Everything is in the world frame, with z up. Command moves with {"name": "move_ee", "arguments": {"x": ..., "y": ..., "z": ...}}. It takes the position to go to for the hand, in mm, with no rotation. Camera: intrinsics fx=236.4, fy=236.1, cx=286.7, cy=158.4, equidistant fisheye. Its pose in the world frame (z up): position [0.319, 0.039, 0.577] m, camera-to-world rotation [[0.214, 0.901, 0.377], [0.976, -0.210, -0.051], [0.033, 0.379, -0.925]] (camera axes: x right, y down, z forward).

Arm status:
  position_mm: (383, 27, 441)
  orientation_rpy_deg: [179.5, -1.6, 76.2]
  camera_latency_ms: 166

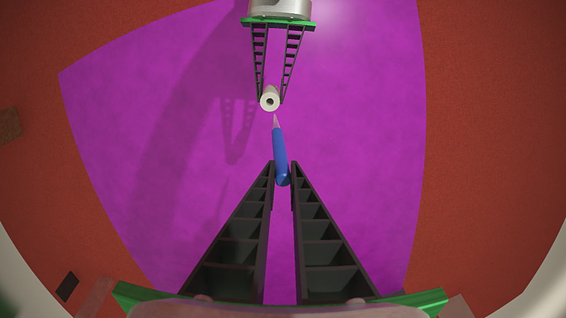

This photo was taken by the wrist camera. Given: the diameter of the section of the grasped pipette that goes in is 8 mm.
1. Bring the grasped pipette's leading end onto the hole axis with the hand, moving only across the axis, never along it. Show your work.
Now at (383, 27, 441)
Move by (-9, -4, 0)
x: 383 - 9 = 374
y: 27 - 4 = 23
z: 441 + 0 = 441
Answer: {"name": "move_ee", "arguments": {"x": 374, "y": 23, "z": 441}}
